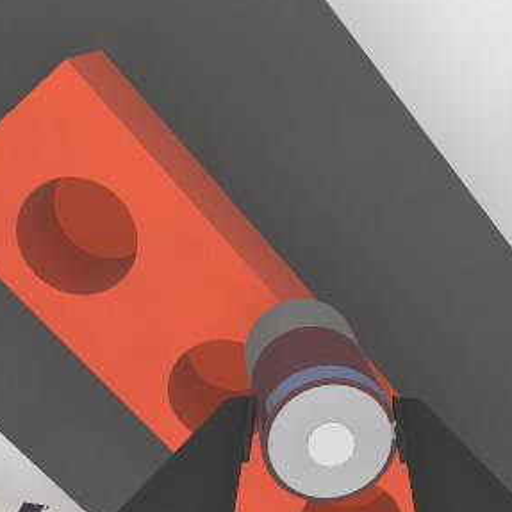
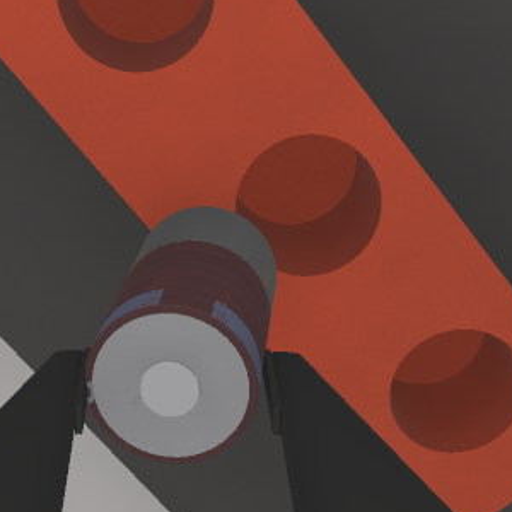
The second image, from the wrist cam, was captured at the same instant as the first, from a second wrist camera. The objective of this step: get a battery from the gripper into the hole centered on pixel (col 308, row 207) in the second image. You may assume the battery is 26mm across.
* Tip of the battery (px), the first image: (300, 351)
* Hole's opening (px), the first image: (223, 391)
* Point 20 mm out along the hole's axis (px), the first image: (215, 426)
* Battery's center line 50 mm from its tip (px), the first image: (330, 442)
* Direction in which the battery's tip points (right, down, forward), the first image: [-0.16, -0.39, 0.91]
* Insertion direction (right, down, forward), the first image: [-0.02, -0.40, 0.92]
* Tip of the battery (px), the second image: (207, 273)
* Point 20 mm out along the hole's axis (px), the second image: (320, 240)
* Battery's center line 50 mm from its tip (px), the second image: (170, 387)
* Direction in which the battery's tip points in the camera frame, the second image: [0.11, -0.40, 0.91]
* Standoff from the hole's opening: 3.2 mm
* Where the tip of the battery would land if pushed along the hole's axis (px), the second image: (206, 267)
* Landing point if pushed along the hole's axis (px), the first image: (300, 346)
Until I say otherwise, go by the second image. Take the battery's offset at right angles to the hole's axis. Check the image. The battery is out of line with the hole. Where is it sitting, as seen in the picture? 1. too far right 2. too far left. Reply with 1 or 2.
2
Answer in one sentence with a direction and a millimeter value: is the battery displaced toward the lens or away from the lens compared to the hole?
It is displaced 7.3 mm away from the lens.
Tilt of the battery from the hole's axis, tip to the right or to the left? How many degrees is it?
Right, 8°
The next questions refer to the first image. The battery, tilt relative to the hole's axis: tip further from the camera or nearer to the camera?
Further
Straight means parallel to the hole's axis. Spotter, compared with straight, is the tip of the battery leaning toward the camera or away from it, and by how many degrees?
Away from the camera, 2°
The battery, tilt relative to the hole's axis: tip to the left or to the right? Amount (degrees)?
Left, 8°
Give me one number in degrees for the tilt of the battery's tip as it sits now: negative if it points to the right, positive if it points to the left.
+8°
